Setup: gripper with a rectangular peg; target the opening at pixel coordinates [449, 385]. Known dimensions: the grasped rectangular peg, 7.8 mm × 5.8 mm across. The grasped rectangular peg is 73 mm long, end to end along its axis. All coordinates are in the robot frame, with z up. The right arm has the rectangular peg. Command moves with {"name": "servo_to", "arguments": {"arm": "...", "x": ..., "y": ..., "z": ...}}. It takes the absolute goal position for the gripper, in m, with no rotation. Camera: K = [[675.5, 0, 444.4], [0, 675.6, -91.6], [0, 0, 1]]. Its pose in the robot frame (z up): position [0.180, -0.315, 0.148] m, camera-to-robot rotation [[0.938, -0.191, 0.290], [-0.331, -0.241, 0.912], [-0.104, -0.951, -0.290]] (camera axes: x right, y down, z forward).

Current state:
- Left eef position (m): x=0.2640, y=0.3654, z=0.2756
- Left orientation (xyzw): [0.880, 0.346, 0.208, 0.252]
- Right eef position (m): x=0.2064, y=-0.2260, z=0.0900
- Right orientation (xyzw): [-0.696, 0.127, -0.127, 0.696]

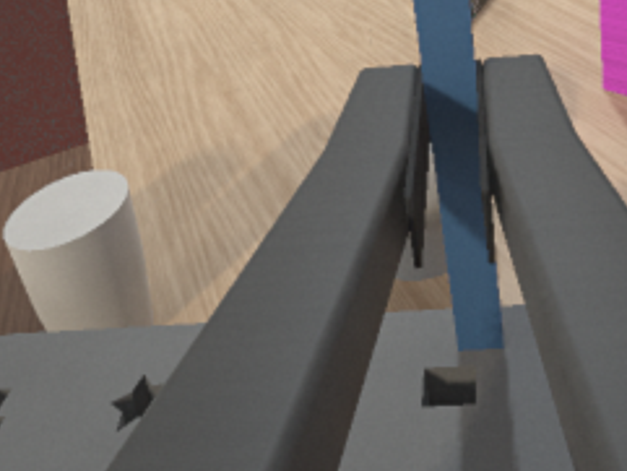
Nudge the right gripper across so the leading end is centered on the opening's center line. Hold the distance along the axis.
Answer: {"name": "servo_to", "arguments": {"arm": "right", "x": 0.1984, "y": -0.2320, "z": 0.0900}}
